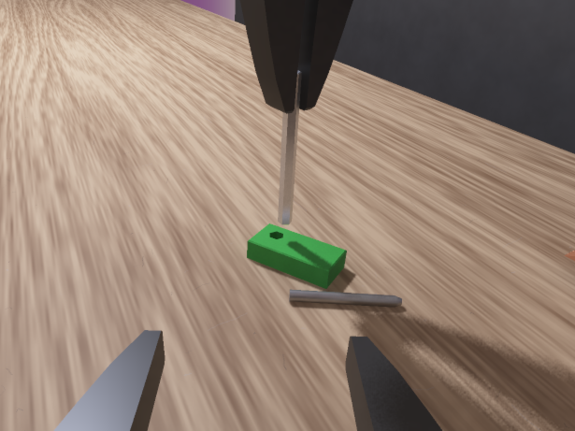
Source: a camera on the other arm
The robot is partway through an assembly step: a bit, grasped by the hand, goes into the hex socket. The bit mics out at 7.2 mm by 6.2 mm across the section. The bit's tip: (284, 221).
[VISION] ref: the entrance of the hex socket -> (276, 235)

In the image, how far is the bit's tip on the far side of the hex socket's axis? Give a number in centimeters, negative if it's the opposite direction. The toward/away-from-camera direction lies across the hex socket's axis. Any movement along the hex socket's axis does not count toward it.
-0.2
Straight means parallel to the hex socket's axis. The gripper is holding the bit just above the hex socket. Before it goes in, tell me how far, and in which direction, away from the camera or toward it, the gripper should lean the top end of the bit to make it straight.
2.1 degrees, away from the camera
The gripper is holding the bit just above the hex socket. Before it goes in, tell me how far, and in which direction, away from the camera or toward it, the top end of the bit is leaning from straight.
2.1 degrees, toward the camera
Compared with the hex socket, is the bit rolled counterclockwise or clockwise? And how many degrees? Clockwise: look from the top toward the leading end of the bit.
Unclear from this view: somewhere between 48.0 deg clockwise and 15.0 deg clockwise. A closer look or another angle would help.
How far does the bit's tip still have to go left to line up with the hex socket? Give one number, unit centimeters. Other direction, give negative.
0.4
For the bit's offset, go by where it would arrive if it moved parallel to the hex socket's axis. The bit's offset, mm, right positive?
4 mm
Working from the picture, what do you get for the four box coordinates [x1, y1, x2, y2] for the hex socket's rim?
[269, 231, 283, 239]
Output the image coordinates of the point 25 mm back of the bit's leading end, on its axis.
(287, 177)
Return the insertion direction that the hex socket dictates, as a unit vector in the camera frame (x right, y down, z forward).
[-0.05, 0.85, 0.53]
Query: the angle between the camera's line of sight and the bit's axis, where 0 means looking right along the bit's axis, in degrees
57.7 deg
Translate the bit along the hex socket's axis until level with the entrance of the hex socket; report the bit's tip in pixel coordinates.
(283, 238)
